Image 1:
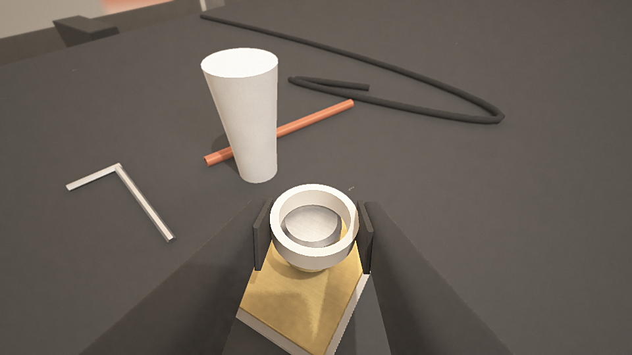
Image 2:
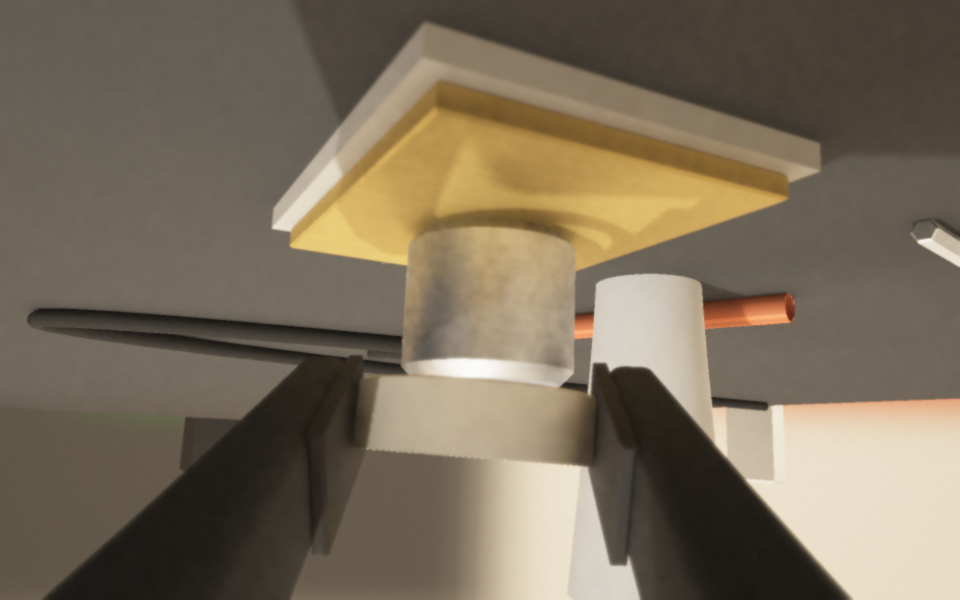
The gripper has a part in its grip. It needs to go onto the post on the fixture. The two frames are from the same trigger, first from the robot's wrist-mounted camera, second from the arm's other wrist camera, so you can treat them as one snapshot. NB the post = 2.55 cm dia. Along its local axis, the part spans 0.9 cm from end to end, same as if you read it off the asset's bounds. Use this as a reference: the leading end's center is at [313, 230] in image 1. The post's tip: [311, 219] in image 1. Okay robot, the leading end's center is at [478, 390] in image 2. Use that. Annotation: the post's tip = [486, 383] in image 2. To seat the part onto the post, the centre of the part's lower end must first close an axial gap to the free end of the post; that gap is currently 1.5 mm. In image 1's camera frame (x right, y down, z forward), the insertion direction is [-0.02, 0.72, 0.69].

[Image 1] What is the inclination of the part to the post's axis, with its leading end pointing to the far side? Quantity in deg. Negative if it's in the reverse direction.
1

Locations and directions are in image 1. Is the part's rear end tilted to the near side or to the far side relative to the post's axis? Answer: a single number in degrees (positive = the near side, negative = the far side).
1

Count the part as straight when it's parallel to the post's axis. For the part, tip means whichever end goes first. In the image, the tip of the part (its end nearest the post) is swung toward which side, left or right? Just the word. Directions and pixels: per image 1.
left

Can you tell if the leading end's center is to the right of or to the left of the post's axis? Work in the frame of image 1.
right

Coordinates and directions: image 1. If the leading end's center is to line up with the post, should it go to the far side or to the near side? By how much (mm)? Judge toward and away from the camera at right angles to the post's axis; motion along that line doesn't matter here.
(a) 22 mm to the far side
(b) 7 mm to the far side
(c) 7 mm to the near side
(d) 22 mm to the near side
b

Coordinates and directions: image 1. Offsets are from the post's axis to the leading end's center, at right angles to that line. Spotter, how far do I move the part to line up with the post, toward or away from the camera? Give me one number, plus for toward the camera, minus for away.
-7 mm

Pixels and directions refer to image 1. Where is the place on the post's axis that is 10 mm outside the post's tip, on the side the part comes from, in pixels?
[311, 203]

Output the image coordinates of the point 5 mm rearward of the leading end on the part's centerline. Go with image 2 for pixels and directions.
[475, 426]

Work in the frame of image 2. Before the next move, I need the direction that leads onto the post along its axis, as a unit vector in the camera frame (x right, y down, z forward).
[0.04, -0.98, 0.19]

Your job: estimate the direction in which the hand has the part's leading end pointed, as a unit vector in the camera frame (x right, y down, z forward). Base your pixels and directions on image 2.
[0.08, -0.98, 0.20]

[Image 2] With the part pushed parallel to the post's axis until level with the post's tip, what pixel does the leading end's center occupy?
[478, 379]

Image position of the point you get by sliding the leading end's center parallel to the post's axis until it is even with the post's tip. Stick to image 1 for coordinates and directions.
[313, 232]

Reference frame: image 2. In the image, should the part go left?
No

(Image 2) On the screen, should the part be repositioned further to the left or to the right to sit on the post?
It should be repositioned further to the right.
